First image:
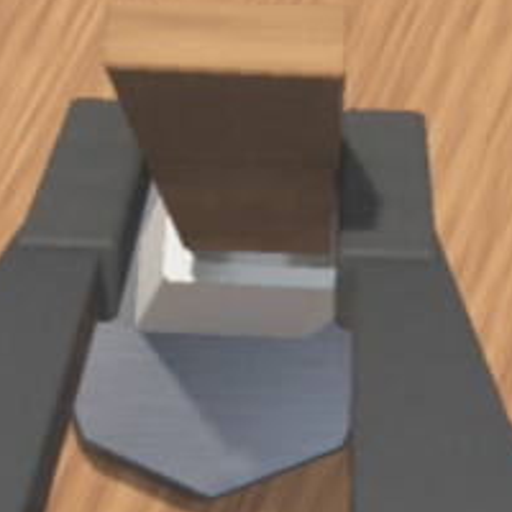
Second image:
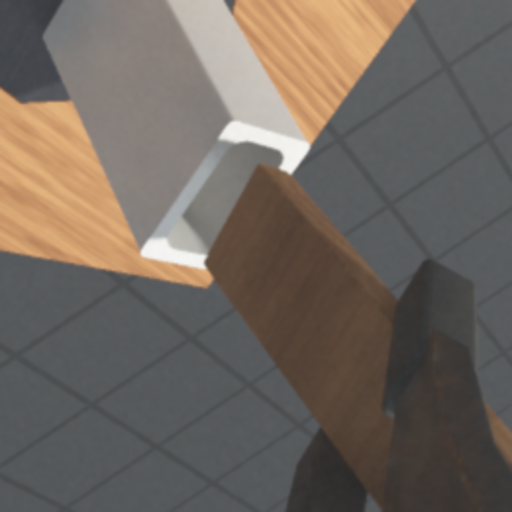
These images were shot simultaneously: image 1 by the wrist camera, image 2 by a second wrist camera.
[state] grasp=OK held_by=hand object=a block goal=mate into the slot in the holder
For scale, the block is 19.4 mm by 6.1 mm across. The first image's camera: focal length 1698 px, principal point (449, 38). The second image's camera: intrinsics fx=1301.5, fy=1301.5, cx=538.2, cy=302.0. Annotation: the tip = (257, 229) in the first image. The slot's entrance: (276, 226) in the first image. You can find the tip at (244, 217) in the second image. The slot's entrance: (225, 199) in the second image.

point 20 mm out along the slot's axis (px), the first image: (298, 198)
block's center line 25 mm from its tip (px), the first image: (251, 192)
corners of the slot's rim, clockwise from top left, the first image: (189, 180), (364, 192), (362, 270), (184, 261)
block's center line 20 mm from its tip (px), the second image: (302, 290)
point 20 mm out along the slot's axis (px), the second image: (269, 285)
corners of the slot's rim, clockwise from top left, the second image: (236, 136), (291, 152), (215, 258), (159, 246)
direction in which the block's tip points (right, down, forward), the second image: [-0.56, -0.58, 0.59]
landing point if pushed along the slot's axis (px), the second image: (225, 181)
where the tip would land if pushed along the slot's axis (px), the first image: (249, 240)
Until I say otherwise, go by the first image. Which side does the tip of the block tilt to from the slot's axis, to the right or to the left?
right
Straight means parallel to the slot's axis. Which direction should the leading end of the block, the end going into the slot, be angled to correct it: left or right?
left
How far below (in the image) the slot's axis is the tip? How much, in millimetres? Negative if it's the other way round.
2.1
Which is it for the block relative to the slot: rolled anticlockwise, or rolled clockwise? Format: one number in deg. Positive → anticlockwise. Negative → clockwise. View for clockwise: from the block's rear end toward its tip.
0
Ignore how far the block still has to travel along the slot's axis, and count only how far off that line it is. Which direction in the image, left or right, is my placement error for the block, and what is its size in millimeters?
Left, 3.6 mm
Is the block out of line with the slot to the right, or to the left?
left
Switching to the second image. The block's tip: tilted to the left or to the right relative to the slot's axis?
left
